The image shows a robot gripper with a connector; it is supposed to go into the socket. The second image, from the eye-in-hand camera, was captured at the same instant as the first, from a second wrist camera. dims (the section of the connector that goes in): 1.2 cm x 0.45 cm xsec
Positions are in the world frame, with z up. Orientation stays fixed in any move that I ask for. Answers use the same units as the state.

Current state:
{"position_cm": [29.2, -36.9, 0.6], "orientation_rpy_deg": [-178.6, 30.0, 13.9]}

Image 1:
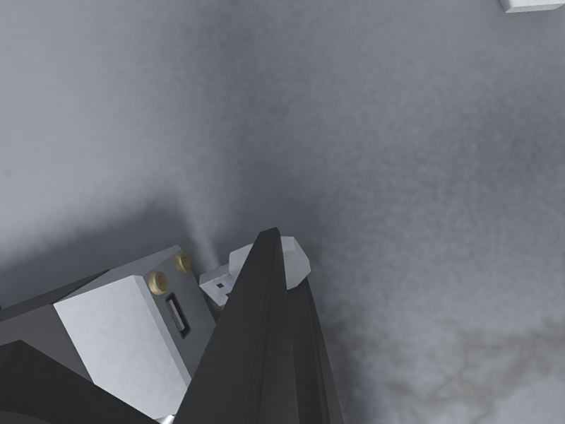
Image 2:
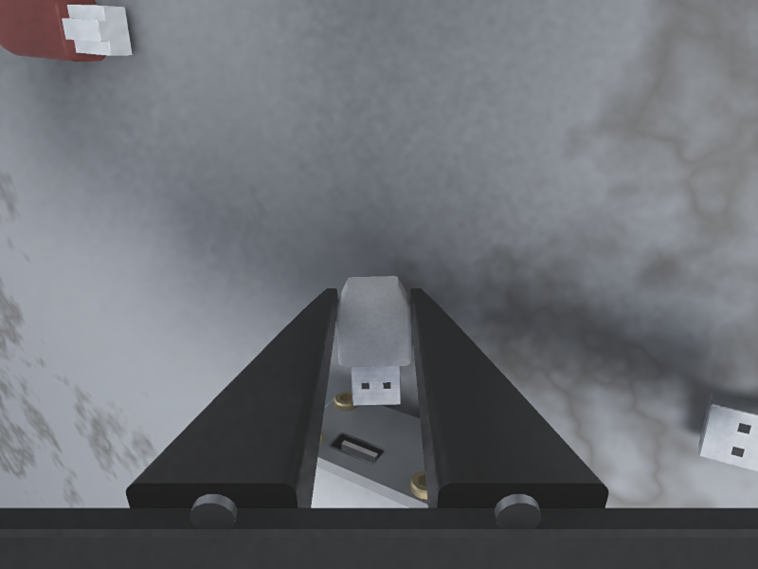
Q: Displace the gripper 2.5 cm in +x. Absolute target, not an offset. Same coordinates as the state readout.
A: [31.7, -36.9, 0.6]
